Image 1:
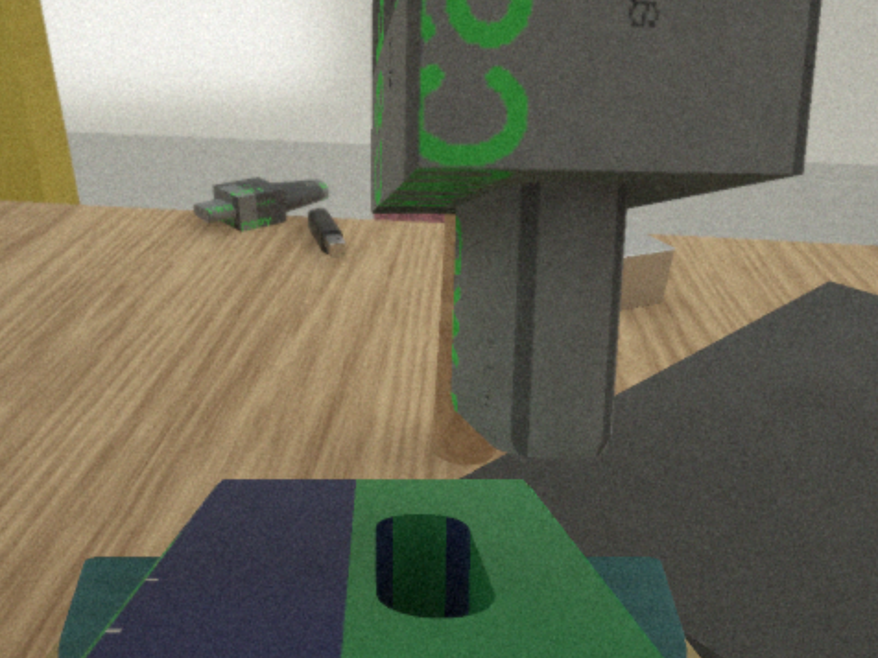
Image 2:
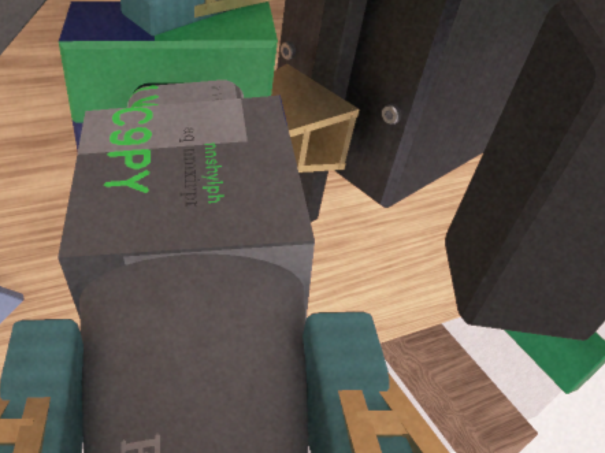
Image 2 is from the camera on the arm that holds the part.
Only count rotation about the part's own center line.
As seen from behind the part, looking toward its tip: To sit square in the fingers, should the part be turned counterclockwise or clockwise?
Clockwise
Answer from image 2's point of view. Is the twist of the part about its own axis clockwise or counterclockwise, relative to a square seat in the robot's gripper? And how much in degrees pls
3° counterclockwise
